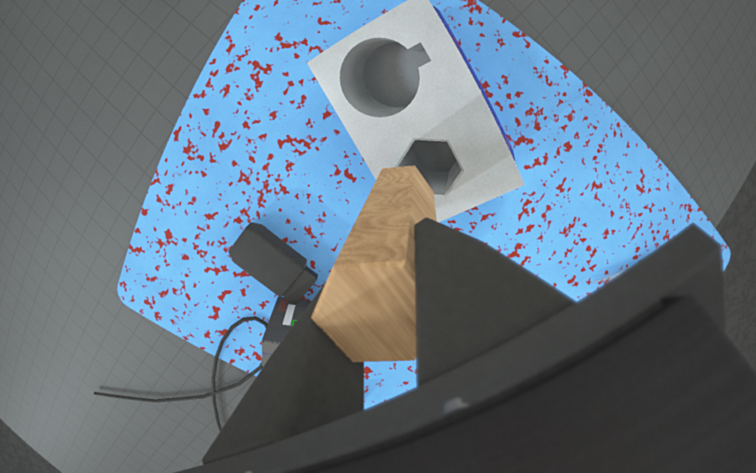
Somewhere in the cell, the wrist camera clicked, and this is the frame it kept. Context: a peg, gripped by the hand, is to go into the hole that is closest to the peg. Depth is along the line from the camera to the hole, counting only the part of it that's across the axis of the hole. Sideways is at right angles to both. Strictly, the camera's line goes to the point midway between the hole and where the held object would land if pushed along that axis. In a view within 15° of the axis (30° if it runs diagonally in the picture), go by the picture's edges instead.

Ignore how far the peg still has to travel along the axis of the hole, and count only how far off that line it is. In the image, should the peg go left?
No
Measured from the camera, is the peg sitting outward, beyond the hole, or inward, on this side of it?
Outward
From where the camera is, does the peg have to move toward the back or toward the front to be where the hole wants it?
front
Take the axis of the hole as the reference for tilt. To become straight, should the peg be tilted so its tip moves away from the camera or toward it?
It should be tilted so its tip moves toward the camera.
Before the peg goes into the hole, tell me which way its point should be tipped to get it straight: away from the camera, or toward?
Toward
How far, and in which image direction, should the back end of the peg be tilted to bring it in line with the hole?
4.5° to the left
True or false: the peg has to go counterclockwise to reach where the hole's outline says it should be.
False.
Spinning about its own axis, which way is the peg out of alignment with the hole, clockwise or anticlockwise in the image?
It's out anticlockwise.
